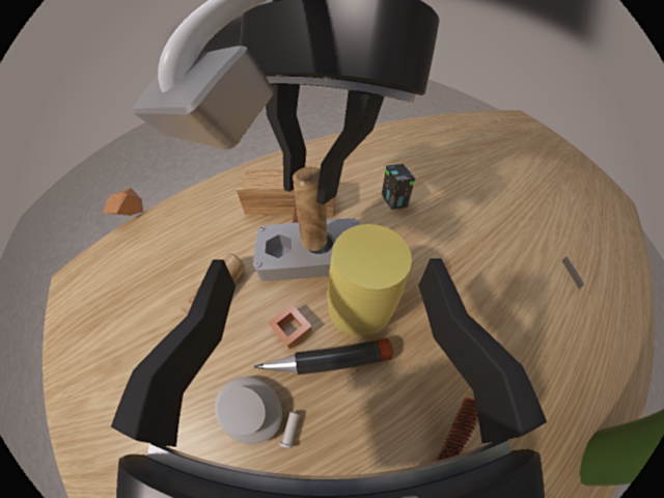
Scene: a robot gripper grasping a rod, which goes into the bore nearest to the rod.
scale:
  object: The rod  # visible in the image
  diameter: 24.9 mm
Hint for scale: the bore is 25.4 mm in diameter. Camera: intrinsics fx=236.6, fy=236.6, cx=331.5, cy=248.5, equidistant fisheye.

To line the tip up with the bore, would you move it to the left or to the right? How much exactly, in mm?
5.7 mm right
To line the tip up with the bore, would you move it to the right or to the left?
Right
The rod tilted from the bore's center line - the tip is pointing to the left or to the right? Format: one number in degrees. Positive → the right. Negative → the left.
-1.1
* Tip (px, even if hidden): (313, 242)
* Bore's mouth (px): (319, 242)
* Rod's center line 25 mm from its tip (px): (312, 223)
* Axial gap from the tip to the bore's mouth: 1.9 mm
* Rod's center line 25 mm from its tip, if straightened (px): (312, 224)
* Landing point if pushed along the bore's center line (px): (314, 243)
